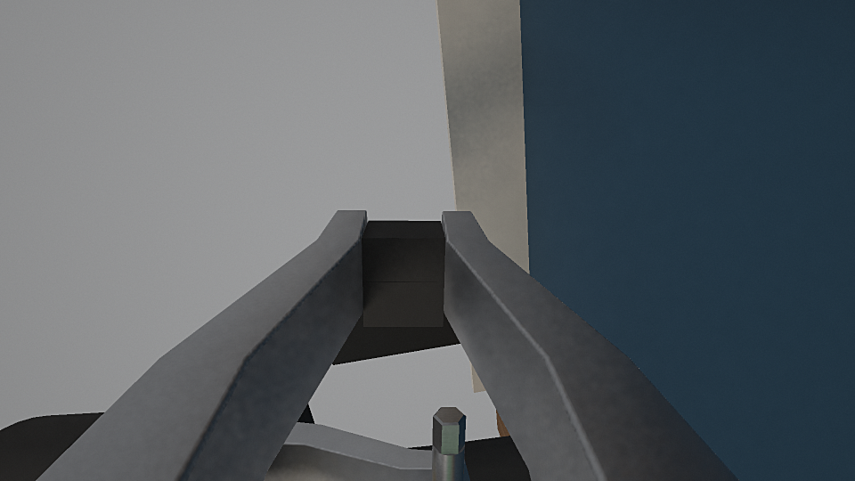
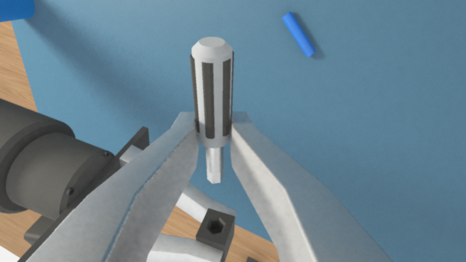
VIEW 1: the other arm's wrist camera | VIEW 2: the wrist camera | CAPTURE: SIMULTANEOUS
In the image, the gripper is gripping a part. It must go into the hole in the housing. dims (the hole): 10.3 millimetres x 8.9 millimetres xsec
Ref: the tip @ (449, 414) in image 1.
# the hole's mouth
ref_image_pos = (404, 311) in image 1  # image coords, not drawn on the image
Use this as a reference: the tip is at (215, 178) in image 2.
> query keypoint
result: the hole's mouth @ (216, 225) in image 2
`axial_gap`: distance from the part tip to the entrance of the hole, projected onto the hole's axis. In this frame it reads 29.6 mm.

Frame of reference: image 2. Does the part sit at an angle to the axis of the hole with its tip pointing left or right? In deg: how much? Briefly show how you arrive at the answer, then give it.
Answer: Tip at (215, 178)
50 mm back along its center line: (213, 111)
If it were straight, that would be at (213, 111)
The difference has a component of 0.0 px left
At about 2.1 px/mm, that's 0.0 / 2.1 = 0.0 mm
Its tail end leans asin(0.0 / 50) = 0° that way
Answer: 0°
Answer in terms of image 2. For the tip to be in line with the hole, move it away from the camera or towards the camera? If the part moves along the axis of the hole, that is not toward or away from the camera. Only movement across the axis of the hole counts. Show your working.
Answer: Image 2: tip at (215, 178), hole at (216, 225)
Image 1: tip at (449, 414), hole at (404, 311)
Let g be the gap along the axis, d the offset away from image 2's camera, and s the offset to the right in image 2
s ≈ 0.3 mm
In image 2 it looks 26.9 mm out along the axis: 0.49 g + 0.87 d = 26.9
In image 1 it looks 29.2 mm out along the axis: 0.91 g + 0.16 d - 0.38 s = 29.2
Solving: g = 29.7 mm, d = 14.2 mm
Answer: Towards
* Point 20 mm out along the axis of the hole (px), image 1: (403, 375)
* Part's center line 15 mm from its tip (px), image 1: (448, 458)
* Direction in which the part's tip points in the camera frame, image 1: [0.02, -0.96, -0.27]
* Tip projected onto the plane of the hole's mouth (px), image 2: (215, 206)
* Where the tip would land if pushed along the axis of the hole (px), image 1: (452, 319)
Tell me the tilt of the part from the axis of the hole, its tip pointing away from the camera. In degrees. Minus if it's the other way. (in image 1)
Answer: 0
